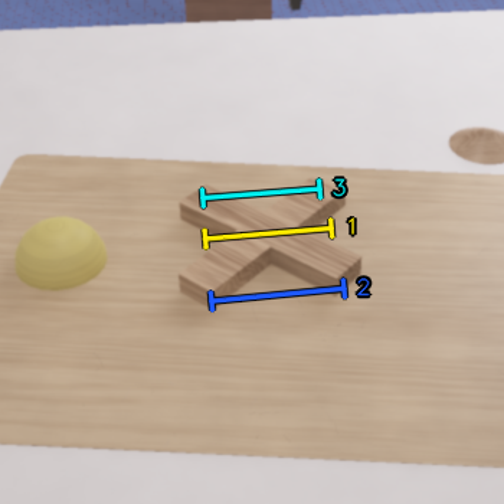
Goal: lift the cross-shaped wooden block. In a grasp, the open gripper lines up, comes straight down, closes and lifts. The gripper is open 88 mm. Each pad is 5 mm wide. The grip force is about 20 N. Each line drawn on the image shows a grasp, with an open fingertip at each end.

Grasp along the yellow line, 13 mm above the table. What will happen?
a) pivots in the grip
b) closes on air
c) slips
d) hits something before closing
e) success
e
